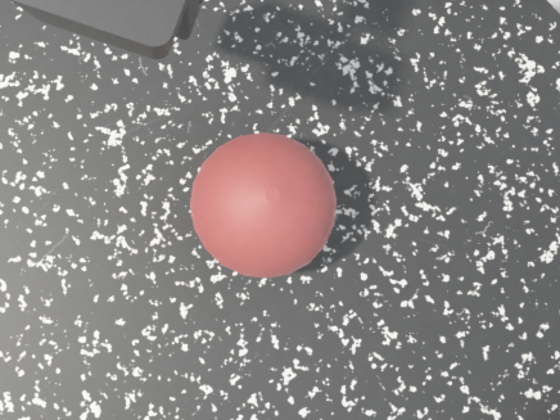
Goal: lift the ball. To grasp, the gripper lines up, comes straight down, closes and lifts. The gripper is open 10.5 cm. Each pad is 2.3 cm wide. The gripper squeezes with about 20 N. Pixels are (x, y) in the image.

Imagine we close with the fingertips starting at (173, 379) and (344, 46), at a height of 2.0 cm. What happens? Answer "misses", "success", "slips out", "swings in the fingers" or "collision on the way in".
success
